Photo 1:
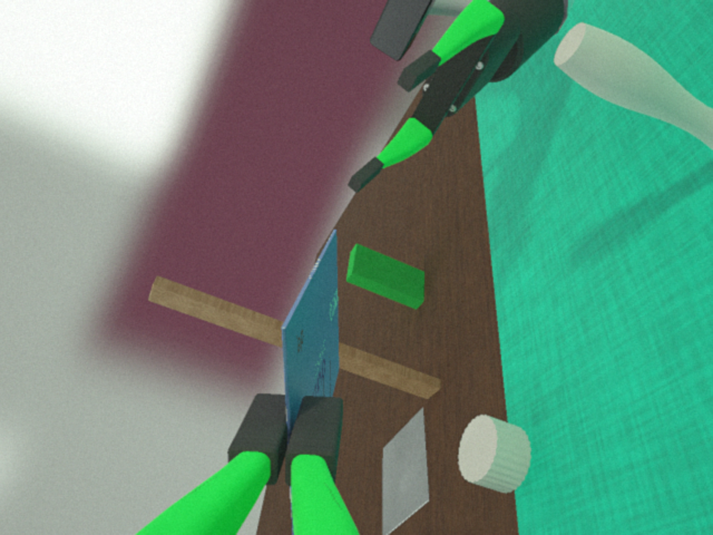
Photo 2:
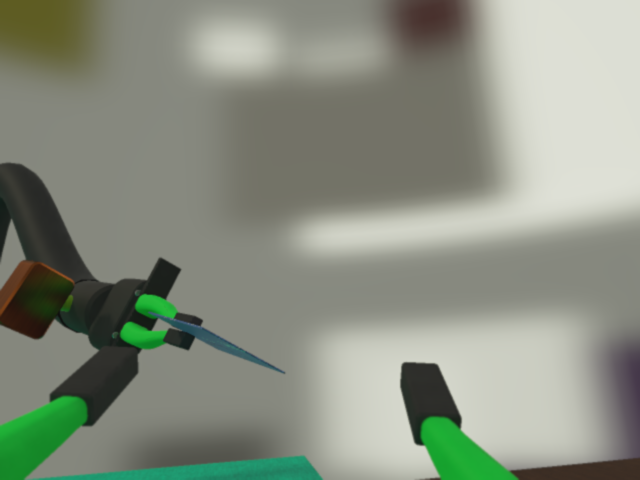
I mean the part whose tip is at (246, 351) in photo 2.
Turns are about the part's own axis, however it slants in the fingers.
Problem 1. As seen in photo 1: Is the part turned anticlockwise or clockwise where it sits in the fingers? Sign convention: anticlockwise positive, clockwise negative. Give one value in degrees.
2
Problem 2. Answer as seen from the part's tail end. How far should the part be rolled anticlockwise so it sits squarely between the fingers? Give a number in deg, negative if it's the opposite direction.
-2
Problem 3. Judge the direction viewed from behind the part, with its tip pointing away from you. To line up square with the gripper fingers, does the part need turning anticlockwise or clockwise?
clockwise
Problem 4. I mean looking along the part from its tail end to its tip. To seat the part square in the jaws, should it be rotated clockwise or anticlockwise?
clockwise
